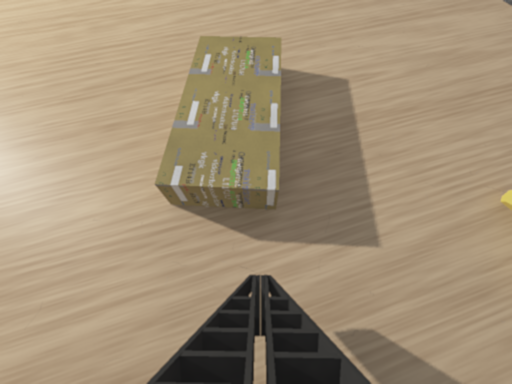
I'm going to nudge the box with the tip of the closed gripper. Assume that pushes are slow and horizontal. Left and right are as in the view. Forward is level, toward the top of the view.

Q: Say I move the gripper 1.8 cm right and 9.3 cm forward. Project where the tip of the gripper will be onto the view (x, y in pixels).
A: (285, 132)

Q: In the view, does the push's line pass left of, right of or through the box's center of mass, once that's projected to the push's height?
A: Right of it

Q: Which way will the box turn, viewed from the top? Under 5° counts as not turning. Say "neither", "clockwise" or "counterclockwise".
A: counterclockwise
